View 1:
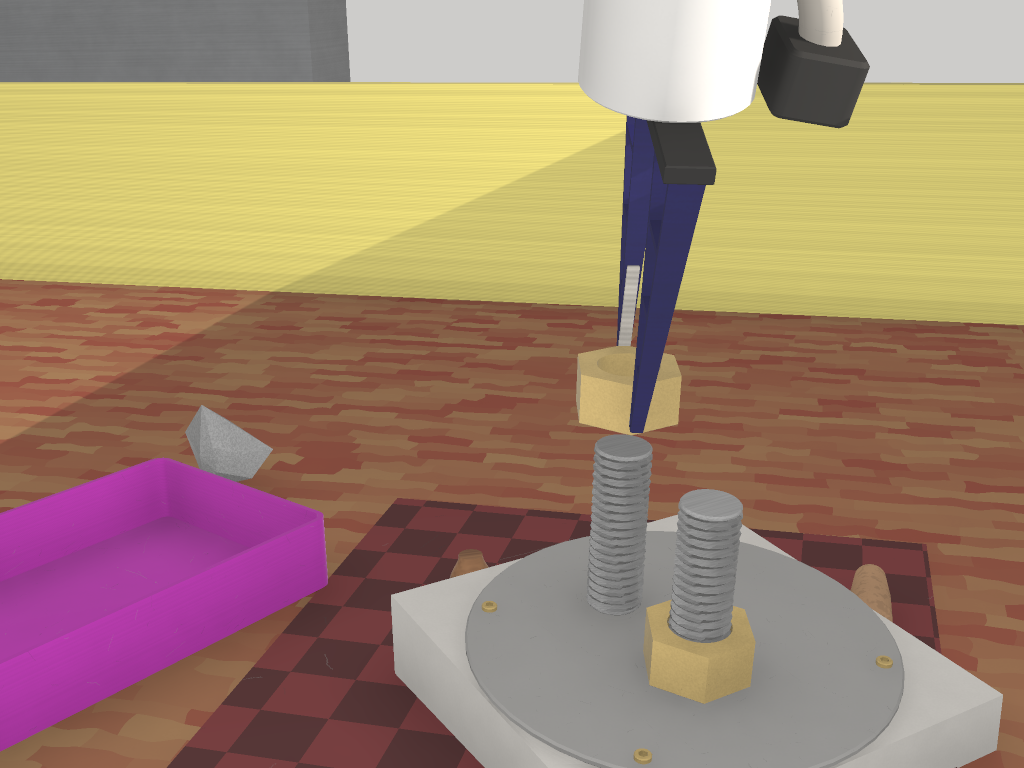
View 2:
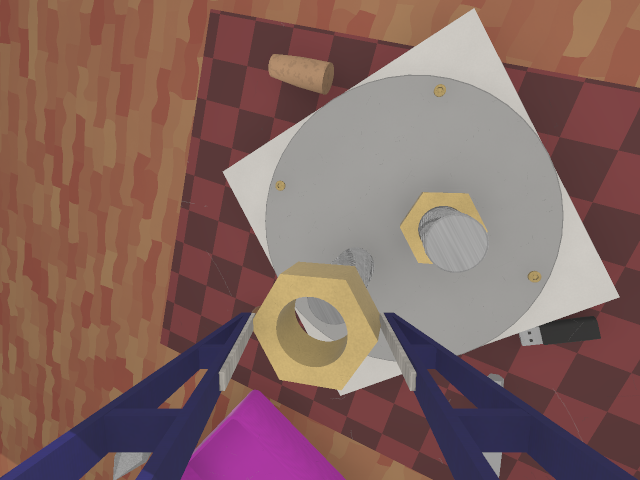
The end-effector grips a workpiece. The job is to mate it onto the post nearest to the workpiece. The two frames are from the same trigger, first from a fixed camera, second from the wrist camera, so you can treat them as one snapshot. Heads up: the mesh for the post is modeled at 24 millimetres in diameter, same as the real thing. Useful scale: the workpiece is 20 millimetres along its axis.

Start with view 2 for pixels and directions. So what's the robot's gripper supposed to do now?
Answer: It's lined up and straight, so guide it straight on.
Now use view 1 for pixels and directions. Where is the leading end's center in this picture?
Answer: (625, 412)
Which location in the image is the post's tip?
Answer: (623, 445)
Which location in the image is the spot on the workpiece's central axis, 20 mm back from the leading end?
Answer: (628, 365)
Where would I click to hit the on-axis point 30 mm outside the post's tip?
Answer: (628, 376)
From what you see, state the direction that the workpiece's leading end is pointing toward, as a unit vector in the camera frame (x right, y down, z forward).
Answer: [-0.02, 0.93, 0.38]
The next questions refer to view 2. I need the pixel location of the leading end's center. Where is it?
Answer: (324, 311)
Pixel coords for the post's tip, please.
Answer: (332, 299)
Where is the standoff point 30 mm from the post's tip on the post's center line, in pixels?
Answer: (314, 326)
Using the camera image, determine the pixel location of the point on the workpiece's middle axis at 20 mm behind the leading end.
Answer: (311, 332)
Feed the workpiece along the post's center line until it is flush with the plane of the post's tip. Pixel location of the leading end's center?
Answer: (332, 300)
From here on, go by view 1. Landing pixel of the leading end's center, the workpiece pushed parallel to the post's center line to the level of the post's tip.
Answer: (623, 445)
